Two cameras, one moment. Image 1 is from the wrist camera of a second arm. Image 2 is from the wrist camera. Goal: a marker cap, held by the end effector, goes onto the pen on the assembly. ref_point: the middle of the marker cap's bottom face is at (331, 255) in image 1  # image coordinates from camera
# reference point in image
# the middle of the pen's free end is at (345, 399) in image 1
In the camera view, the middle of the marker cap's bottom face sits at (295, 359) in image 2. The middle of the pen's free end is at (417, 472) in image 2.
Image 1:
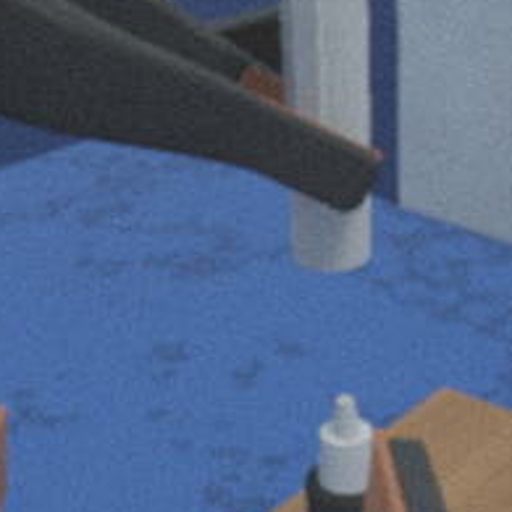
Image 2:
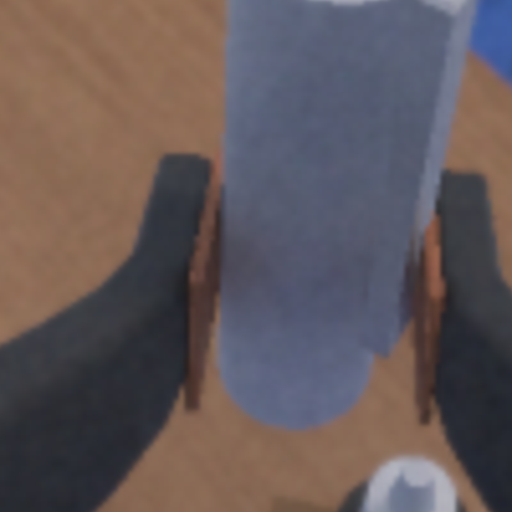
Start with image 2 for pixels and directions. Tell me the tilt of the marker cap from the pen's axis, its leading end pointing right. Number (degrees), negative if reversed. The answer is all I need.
-1
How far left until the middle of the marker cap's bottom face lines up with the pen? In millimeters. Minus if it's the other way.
-12.8
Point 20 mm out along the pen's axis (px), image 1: (341, 296)
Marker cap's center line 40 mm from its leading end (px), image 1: (324, 26)
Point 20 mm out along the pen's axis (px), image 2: (438, 377)
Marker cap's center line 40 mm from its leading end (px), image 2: (323, 84)
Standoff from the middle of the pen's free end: 21.5 mm
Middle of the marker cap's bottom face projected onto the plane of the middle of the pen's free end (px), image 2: (287, 463)
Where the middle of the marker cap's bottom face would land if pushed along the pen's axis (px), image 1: (335, 363)
